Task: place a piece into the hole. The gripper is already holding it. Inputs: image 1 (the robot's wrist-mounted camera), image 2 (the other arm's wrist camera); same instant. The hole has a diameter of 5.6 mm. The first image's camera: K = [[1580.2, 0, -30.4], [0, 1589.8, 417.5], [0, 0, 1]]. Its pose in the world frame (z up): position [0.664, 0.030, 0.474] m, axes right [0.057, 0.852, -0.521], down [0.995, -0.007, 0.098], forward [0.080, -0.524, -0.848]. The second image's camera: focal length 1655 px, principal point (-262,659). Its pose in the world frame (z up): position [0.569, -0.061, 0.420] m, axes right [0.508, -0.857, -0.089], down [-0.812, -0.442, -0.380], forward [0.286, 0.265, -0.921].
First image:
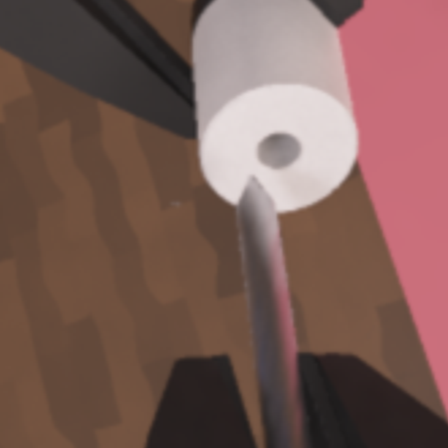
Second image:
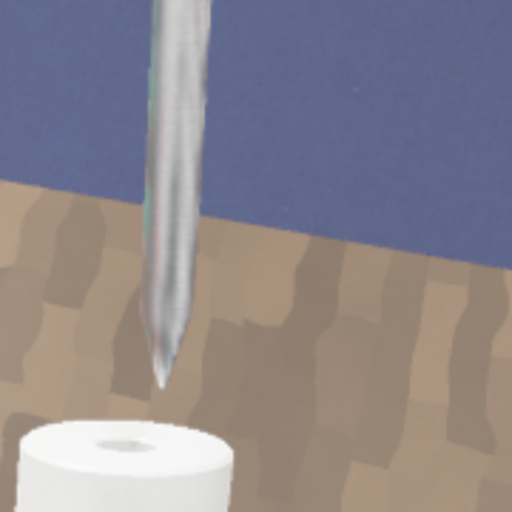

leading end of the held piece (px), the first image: (251,176)
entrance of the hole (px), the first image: (278,152)
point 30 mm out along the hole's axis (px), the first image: (299,310)
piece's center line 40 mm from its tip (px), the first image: (279,382)
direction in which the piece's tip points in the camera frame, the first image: [0.06, -0.65, 0.76]
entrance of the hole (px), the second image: (126,444)
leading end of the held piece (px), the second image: (162,386)
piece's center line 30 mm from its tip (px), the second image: (180,35)
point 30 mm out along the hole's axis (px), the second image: (156,109)
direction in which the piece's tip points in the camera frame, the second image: [0.06, 0.90, 0.42]
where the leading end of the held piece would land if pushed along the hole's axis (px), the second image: (156,453)
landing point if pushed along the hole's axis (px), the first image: (248,146)

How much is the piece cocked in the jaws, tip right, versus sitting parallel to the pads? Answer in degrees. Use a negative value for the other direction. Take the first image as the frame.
6

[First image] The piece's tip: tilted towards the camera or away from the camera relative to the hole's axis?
away

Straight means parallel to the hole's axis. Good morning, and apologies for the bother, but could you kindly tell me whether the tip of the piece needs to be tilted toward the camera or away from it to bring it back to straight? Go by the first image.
Toward

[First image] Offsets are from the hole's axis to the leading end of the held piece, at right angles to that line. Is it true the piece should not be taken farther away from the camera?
No

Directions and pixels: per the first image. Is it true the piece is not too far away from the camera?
Yes

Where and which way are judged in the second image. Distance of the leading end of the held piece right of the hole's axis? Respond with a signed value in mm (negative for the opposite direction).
3

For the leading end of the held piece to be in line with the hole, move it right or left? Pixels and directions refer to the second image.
left
